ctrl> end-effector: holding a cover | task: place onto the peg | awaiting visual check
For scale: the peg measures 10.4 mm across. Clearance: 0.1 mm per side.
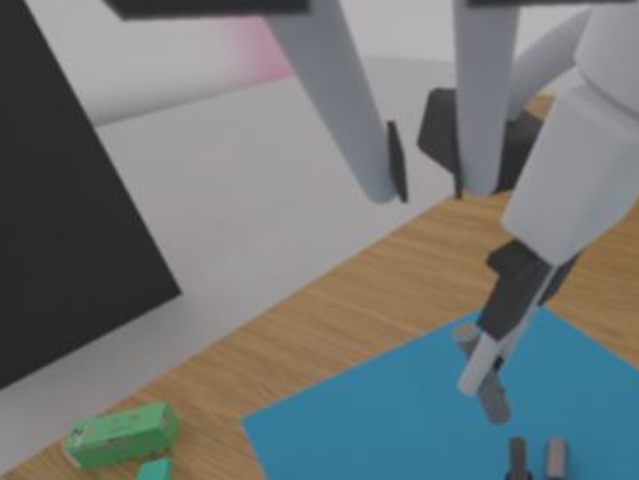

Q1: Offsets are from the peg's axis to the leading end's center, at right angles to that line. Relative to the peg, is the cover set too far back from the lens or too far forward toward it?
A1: Too far back from the lens, 20.7 mm.

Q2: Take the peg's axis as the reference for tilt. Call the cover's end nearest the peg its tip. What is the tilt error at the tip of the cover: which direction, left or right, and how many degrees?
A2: Right, 11°

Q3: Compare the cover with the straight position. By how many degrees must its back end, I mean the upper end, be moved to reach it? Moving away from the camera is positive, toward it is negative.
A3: +7°

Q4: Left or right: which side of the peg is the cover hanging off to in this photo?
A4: left

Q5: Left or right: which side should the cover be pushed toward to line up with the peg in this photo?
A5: right
